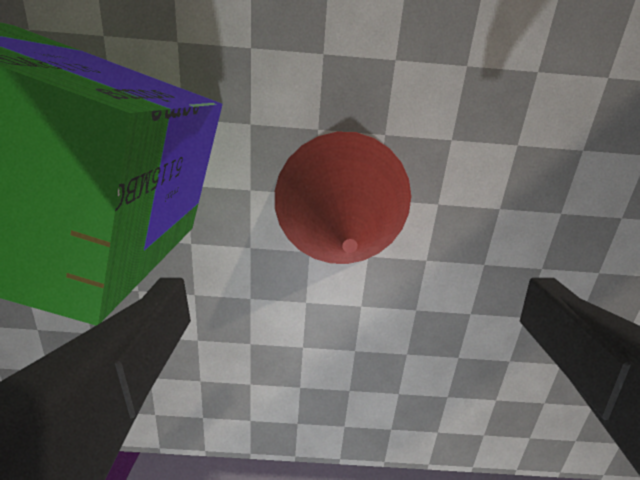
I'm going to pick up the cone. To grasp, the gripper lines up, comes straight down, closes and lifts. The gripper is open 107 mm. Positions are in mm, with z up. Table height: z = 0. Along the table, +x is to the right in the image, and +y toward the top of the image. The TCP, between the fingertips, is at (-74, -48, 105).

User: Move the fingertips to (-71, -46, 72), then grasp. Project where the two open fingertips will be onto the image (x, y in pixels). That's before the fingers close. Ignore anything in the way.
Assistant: (225, 252) and (491, 252)

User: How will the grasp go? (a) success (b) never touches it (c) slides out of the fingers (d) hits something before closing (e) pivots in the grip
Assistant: b

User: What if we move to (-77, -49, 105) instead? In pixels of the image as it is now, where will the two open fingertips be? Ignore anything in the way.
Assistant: (178, 304) and (514, 304)

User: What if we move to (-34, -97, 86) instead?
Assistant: (315, 377) and (571, 377)
